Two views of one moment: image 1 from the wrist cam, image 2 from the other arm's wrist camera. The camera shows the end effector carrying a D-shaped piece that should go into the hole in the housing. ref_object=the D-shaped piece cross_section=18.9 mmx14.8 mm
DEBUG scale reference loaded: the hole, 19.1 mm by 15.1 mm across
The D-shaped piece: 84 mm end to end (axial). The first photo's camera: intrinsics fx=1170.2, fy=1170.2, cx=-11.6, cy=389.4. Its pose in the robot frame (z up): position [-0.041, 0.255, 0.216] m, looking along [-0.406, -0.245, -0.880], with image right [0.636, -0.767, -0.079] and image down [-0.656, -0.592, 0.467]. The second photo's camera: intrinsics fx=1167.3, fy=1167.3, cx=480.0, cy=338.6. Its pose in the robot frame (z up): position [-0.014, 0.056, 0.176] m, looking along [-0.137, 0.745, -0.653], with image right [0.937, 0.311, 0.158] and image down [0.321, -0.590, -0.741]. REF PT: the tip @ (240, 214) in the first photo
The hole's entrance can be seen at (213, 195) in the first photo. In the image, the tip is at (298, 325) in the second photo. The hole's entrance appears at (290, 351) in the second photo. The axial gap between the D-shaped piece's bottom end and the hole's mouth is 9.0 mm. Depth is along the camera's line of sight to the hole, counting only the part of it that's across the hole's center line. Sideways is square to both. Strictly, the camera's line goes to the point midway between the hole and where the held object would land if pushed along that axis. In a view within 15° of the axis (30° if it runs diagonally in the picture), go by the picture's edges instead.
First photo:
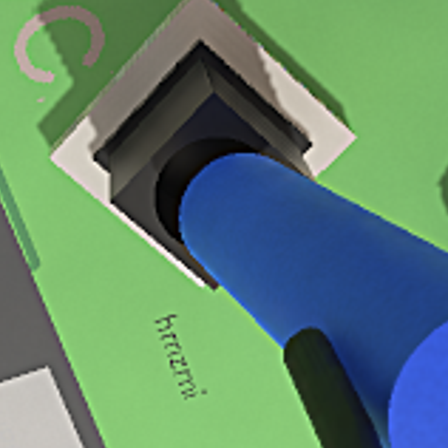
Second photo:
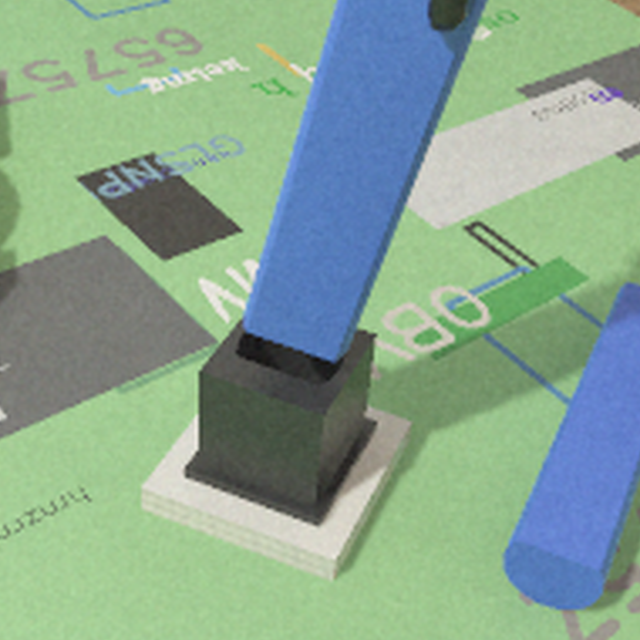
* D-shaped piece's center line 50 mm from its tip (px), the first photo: (355, 301)
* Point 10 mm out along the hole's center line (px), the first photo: (219, 216)
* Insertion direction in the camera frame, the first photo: [0.08, -0.47, 0.88]
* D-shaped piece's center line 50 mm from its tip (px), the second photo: (379, 94)
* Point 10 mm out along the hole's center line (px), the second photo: (293, 309)
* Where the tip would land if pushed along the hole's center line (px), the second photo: (295, 363)
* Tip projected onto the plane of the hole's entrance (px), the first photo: (233, 195)

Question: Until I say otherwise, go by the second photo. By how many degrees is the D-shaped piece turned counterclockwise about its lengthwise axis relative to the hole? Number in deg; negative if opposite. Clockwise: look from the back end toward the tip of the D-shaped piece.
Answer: 12

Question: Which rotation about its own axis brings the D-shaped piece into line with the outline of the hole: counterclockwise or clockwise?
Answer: Clockwise

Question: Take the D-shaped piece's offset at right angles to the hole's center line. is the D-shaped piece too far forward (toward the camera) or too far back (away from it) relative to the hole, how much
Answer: too far forward, 3.0 mm

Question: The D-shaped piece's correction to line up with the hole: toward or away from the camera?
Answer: Away

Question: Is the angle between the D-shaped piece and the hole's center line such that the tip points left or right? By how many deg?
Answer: Left, 10 degrees

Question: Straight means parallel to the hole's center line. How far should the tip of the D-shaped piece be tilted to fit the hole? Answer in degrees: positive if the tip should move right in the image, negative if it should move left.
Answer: +10°

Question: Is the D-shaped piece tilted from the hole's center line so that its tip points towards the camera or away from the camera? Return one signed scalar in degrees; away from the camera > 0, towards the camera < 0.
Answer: 5

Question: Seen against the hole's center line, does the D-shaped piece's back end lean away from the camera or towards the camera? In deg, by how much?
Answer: Towards, 5 degrees

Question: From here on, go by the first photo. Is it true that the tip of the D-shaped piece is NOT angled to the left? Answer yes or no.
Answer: no

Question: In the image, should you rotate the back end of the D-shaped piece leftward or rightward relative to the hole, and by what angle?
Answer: Leftward, 10°
